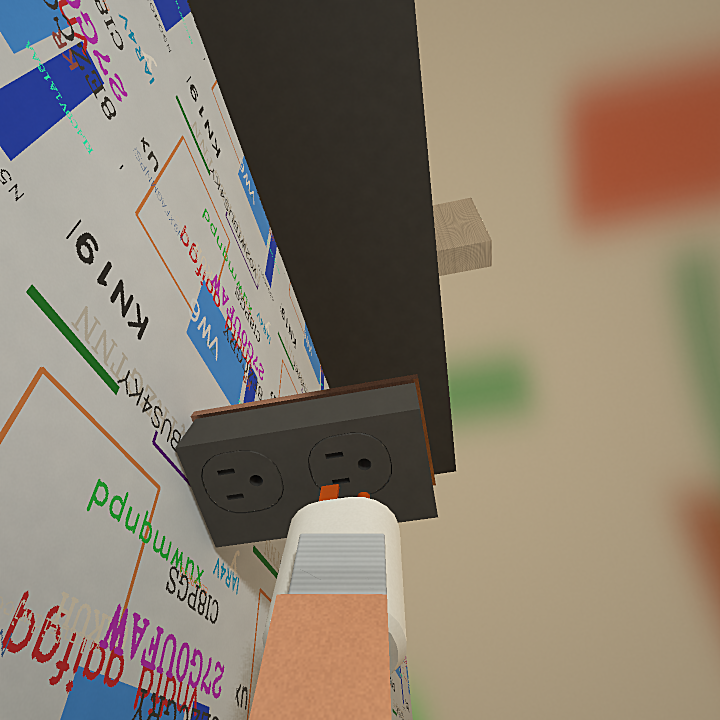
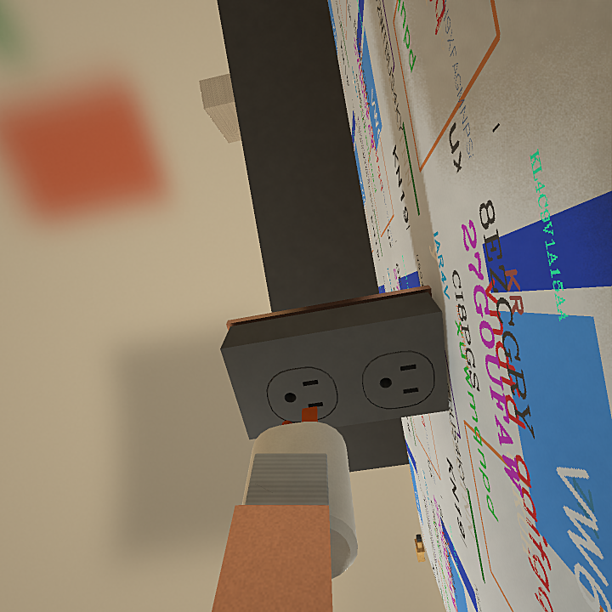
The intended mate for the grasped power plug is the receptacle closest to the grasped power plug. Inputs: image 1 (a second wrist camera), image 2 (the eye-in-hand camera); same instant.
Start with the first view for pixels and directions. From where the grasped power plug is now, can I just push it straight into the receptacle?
Yes. It's lined up and straight, so slide it straight in.
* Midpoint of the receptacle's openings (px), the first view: [350, 466]
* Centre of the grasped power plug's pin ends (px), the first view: [347, 498]
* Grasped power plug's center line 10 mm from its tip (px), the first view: [346, 517]
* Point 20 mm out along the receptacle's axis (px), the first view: [347, 499]
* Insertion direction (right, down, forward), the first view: [0.03, -0.38, 0.92]
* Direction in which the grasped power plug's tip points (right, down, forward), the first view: [0.04, -0.38, 0.92]
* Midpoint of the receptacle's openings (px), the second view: [302, 395]
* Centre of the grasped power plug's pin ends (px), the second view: [300, 422]
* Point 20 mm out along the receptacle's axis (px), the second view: [301, 423]
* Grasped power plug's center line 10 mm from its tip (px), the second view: [300, 438]
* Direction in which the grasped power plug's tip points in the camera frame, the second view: [0.01, -0.39, 0.92]
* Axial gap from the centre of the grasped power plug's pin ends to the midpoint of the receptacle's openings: 1.9 cm
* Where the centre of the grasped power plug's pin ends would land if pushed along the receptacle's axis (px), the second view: [302, 395]
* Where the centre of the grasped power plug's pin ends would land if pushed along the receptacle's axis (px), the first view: [350, 467]
